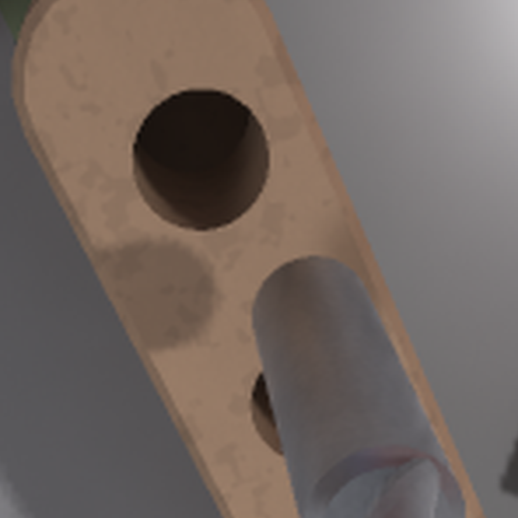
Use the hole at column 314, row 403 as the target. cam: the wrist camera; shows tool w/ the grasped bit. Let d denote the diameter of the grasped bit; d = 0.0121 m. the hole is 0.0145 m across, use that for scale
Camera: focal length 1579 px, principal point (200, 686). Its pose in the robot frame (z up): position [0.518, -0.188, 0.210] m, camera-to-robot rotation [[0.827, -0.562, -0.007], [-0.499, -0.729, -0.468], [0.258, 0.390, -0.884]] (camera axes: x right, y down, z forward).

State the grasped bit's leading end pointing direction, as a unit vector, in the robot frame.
[0.24, 0.00, -0.97]

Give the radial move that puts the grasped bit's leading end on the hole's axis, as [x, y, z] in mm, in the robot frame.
[-5.2, -14.0, -1.0]

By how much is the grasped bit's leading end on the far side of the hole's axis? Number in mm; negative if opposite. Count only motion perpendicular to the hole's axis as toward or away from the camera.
-14.7

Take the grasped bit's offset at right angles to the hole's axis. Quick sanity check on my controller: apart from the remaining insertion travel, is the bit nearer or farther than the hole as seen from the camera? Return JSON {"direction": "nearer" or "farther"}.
{"direction": "nearer"}

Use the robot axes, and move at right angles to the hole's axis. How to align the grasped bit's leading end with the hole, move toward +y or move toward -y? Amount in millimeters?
14.0 mm -y

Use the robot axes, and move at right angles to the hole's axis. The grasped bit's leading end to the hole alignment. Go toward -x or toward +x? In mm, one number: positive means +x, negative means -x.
-5.2

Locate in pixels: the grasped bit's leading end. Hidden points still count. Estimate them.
(310, 312)

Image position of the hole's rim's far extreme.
(332, 459)

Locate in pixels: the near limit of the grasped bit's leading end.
(295, 267)

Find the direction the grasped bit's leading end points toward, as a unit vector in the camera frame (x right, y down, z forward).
[-0.05, -0.51, 0.86]

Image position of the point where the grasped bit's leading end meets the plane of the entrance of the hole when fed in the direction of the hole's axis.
(296, 274)
